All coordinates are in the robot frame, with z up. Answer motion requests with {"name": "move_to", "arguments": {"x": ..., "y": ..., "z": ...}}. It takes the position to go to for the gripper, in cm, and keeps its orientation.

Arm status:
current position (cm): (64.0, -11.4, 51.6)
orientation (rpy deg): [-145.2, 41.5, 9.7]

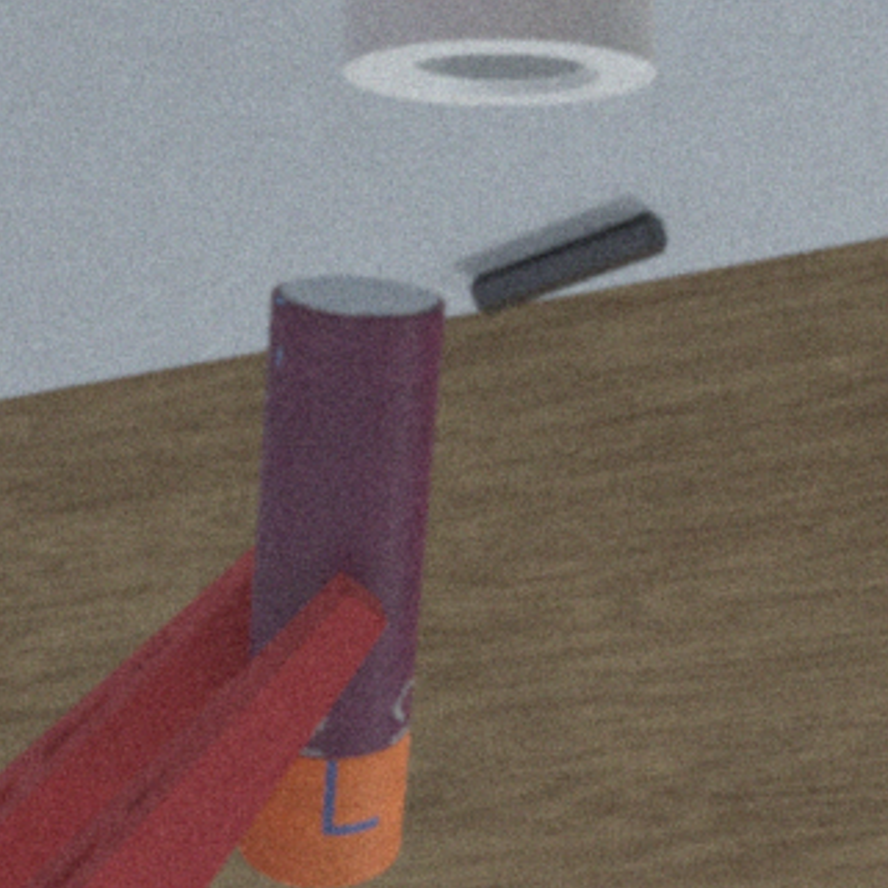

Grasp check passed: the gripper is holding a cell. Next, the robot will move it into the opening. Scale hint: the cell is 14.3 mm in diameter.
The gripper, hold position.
{"name": "move_to", "arguments": {"x": 64.0, "y": -11.4, "z": 51.6}}
